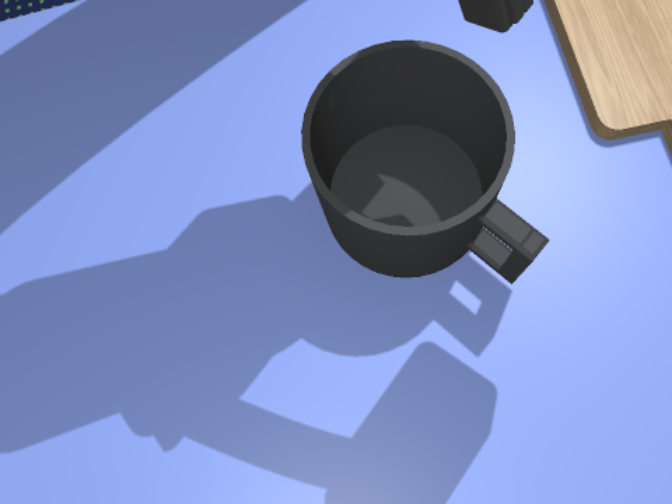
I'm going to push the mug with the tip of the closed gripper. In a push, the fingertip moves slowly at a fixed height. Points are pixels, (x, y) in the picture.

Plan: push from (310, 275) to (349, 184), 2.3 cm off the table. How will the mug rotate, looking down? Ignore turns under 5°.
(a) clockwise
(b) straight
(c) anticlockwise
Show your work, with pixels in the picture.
In the picture, it goes mostly up.
The center of mass is at (416, 181). Projected to the push's height, it's at (415, 188).
The push's line passes left of the center of mass.
Pushing up, left of the center of mass, turns it clockwise.
Answer: a
